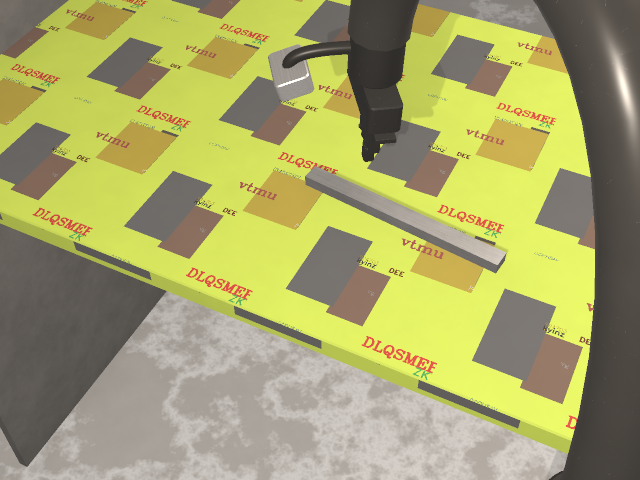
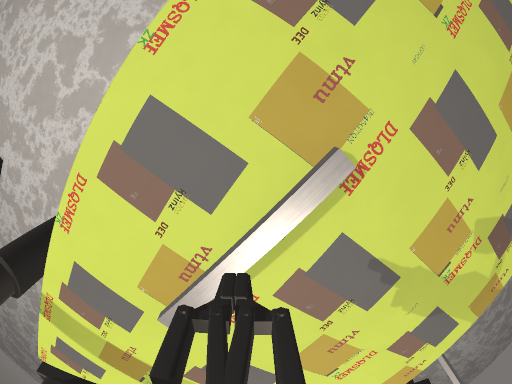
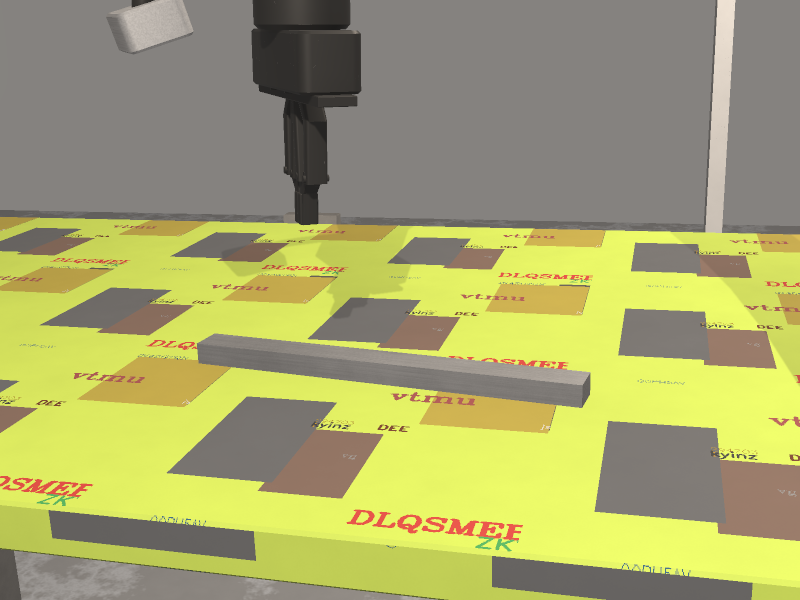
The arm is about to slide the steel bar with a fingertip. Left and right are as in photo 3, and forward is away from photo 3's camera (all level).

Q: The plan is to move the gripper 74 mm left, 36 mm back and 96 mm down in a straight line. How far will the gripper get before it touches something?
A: All the way
